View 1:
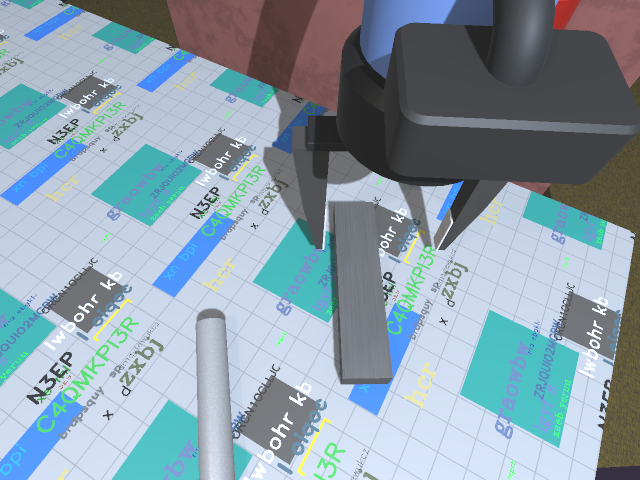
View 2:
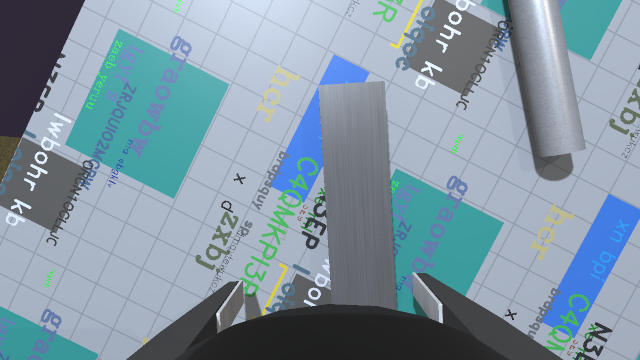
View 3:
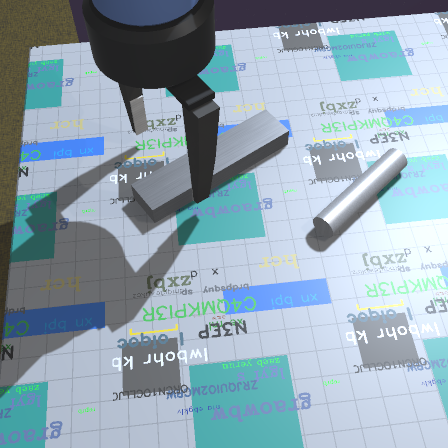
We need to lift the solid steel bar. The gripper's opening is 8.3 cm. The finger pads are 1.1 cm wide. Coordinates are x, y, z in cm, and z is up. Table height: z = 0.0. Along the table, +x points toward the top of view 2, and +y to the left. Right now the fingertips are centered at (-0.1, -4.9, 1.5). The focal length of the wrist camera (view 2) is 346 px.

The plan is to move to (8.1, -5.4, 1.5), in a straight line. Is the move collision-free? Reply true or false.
true

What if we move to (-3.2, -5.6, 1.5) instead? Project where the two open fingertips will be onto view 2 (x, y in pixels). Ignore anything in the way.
(257, 353) and (425, 346)
